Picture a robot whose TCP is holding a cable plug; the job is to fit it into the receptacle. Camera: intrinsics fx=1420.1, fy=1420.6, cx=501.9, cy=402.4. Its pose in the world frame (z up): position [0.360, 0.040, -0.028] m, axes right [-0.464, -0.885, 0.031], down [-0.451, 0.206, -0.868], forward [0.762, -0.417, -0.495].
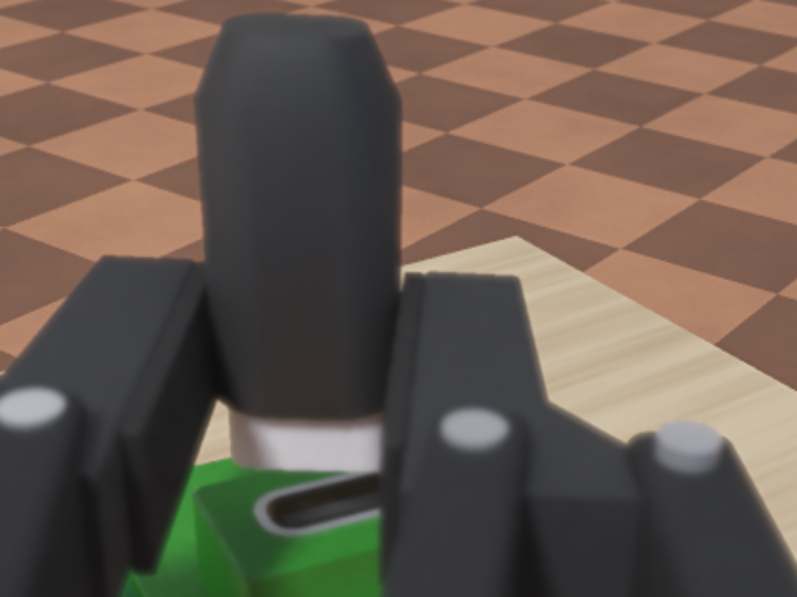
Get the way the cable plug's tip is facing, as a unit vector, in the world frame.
[-0.01, 0.01, -1.00]
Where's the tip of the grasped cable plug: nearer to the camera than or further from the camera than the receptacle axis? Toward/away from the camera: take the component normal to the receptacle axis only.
nearer
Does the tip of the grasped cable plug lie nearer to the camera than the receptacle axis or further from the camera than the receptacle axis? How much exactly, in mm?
nearer, 2.8 mm
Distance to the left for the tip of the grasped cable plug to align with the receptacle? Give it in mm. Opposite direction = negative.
-2.8
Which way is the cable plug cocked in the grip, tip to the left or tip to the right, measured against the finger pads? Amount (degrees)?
right, 1°
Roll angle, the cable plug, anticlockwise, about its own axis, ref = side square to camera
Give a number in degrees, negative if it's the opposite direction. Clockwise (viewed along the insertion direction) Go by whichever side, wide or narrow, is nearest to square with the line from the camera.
-8
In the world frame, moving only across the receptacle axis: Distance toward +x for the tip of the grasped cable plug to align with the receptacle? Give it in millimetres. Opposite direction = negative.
1.7
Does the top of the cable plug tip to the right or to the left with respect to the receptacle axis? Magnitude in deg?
0°
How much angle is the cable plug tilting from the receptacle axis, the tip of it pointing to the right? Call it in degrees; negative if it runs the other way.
0
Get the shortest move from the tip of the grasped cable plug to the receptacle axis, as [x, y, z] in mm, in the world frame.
[1.7, -3.6, 0.0]
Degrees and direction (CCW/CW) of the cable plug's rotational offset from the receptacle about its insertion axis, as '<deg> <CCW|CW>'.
28 CW
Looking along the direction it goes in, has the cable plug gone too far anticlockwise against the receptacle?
No
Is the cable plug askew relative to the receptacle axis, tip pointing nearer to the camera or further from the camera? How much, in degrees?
nearer, 1°
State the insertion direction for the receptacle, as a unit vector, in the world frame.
[0.00, 0.00, -1.00]
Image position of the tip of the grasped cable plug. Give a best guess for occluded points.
(310, 455)
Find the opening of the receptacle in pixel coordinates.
(340, 499)
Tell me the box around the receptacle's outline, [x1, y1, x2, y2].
[265, 471, 414, 529]
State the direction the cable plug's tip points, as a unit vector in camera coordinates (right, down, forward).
[-0.04, 0.87, 0.49]
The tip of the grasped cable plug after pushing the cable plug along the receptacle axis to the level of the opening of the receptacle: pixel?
(312, 517)
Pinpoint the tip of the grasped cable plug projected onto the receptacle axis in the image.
(338, 438)
